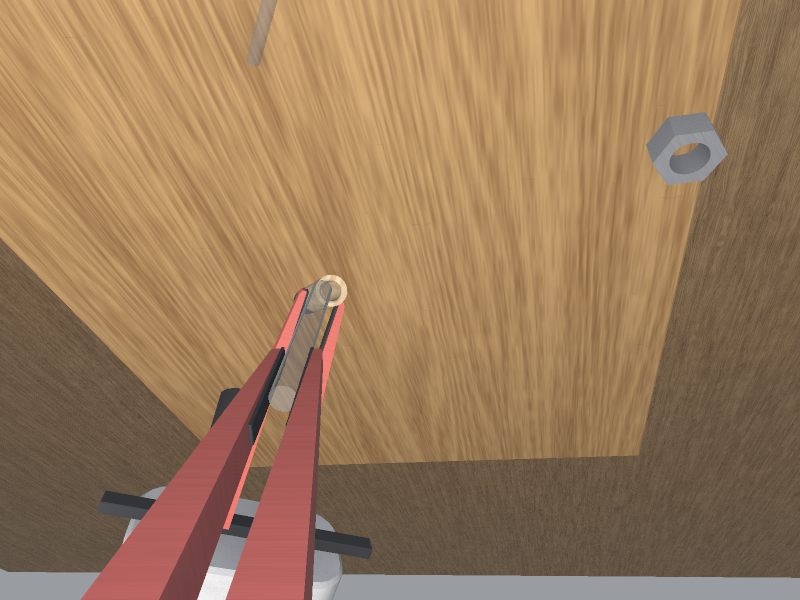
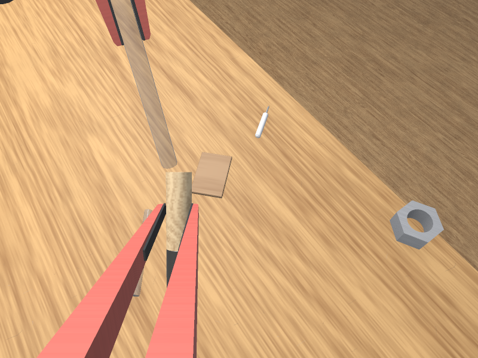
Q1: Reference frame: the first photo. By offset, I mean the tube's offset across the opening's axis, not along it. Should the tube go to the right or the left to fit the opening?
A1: It should go to the right.

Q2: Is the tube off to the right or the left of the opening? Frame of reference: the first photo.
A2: It's off to the left.

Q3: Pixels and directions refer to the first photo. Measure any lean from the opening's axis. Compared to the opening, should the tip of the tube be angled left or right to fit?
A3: Left.

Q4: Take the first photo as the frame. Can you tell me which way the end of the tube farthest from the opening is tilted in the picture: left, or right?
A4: Left

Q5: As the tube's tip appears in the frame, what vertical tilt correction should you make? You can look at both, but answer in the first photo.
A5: Tip tilted down

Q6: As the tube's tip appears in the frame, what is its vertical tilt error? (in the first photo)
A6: Tip tilted up
